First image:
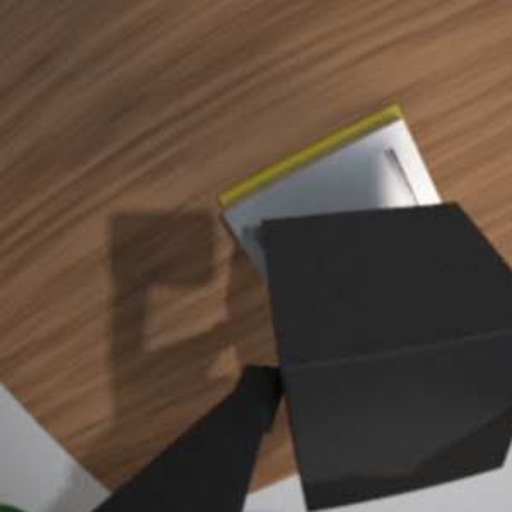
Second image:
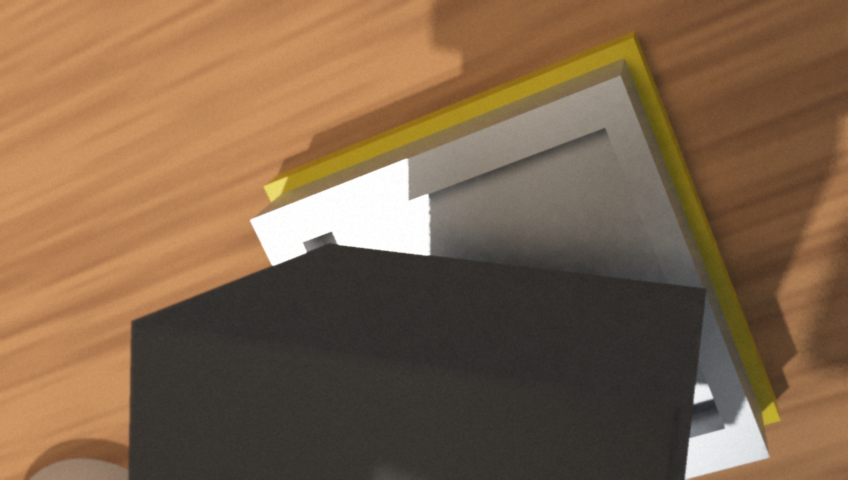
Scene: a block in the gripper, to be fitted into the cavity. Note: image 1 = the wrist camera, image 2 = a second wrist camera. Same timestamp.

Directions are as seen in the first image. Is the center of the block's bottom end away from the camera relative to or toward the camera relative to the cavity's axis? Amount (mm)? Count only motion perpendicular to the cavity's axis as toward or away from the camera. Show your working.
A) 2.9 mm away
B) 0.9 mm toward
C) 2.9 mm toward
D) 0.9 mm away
The first image: leading end at (360,289), cavity at (354,252)
The second image: leading end at (494,446), cavity at (510,334)
Let g be the gap along the axis, d the offset away from the first image's camera, and s the offset to the right in the first image
s ≈ -1.8 mm
In the first image it looks 10.7 mm out along the axis: 0.4 g + 0.92 d + 0.01 s = 10.7
In the second image it looks 15.9 mm out along the axis: 0.43 g - 0.79 d + 0.43 s = 15.9
Solving: g = 33.5 mm, d = -2.9 mm
Answer: C

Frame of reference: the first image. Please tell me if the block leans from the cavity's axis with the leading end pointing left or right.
left

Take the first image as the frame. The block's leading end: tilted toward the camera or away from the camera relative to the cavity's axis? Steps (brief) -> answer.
If it were straight, the block would be seen about 28° from end-on
It's seen about 39° from end-on
Its back end leans 39 - 28 = 11° away from the camera, so its leading end points toward the camera
Answer: toward

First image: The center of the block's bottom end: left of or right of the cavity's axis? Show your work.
Leading end at (360,289), cavity at (354,252)
Gap along the axis ≈ 33.1 mm
Pushed straight in, it lands at (347,247)
Its miss has a component of 5.0 px left
Scale that way ≈ 2.83 px/mm
Offset = 5.0 / 2.83 = 1.8 mm
Answer: left

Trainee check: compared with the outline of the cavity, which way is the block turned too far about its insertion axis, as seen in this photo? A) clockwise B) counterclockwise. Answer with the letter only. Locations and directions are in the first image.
A

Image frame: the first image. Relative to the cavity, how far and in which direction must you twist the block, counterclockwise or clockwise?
Twist it 25° counterclockwise.
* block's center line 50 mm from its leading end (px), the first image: (414,422)
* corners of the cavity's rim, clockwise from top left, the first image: (246,224), (392,147), (453,278), (323,344)
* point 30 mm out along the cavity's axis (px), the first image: (367,291)
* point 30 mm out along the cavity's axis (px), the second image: (482,419)
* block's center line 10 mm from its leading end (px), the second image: (477,470)
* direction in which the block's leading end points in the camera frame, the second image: [0.29, -0.15, 0.95]
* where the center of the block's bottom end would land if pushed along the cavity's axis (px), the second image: (523,347)

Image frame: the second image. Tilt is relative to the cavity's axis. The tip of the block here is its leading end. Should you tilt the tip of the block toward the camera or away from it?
toward

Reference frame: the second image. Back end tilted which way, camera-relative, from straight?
Toward the camera.

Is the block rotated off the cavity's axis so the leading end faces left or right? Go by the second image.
right

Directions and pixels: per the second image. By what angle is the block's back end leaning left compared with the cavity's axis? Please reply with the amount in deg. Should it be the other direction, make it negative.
7

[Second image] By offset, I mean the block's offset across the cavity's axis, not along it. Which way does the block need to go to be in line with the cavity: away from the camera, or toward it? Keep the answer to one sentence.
It needs to go toward the camera.

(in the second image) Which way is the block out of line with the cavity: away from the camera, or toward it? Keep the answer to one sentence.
It is out of line away from the camera.
